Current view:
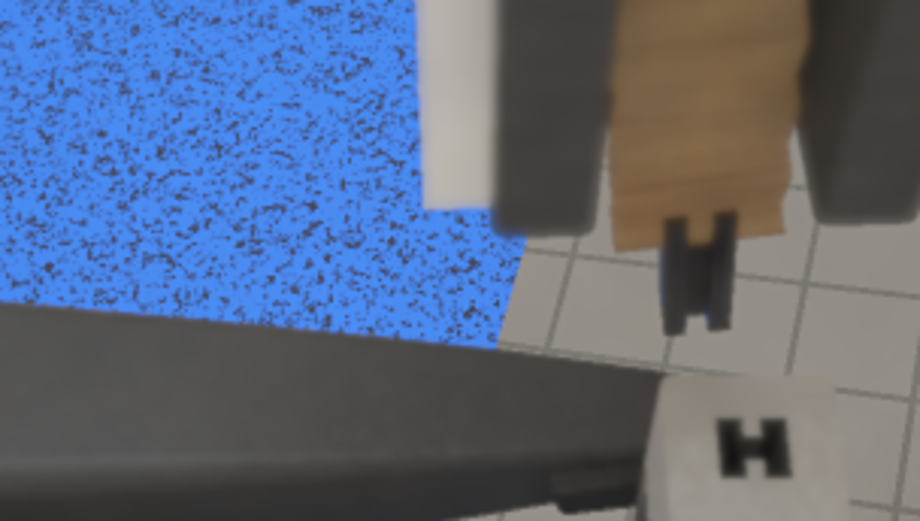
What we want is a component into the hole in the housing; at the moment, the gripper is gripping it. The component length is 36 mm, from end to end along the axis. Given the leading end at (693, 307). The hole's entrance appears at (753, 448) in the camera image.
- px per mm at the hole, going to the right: 14.3
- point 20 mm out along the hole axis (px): (811, 269)
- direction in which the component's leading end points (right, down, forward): [0.14, 0.41, 0.90]
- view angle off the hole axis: 33°
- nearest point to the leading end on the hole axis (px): (761, 423)
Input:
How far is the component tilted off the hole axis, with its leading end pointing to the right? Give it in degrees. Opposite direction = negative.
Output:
+6
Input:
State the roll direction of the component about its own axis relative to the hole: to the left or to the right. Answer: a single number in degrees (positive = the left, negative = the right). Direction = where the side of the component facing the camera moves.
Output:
-3
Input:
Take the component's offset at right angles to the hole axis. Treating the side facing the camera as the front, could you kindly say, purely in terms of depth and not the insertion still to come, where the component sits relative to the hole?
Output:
Behind it
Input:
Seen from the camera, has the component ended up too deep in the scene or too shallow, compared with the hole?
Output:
Too deep
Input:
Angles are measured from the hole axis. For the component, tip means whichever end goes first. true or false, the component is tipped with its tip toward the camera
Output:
false
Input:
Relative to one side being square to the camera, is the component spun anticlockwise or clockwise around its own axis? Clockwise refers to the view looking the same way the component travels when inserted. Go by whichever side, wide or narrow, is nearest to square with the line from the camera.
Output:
anticlockwise
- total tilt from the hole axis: 7°
